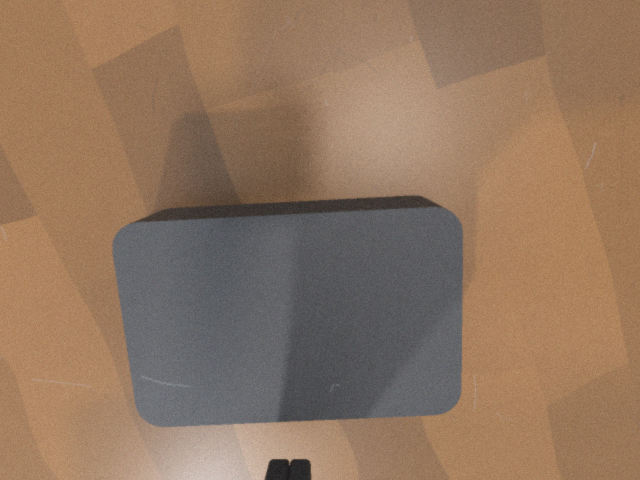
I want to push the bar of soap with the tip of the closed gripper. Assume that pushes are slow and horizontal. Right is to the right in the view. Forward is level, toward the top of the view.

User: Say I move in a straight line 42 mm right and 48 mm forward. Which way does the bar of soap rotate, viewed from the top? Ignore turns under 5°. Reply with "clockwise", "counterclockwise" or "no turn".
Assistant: counterclockwise
